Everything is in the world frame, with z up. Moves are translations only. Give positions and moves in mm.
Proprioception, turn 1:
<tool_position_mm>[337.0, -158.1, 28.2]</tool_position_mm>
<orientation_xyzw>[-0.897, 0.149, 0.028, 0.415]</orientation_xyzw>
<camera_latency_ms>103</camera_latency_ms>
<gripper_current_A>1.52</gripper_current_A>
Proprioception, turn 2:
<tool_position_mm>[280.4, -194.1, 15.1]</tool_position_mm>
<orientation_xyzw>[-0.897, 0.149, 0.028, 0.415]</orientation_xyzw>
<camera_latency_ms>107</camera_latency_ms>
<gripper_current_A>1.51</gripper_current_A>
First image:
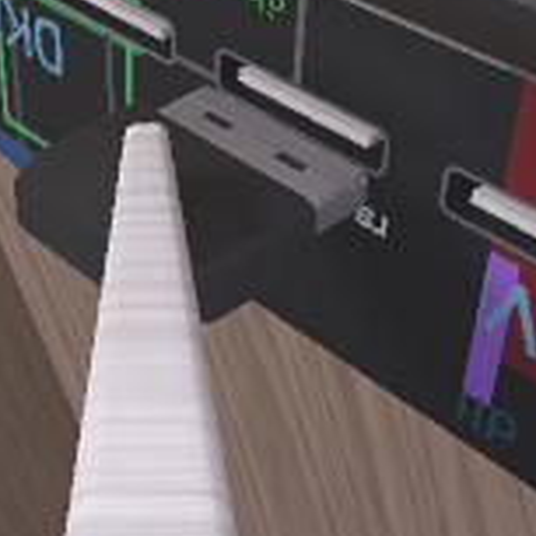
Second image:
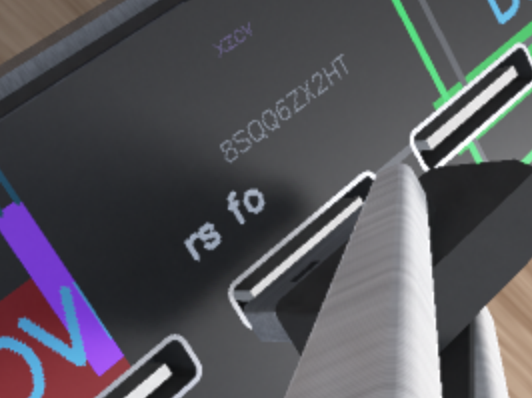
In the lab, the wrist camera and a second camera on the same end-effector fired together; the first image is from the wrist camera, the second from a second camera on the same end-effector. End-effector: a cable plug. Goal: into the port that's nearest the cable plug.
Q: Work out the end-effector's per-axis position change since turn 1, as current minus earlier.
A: [-56.6, -36.0, -13.1]
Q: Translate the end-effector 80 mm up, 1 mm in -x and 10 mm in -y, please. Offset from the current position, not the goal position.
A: [-1.0, -10.0, 80.0]
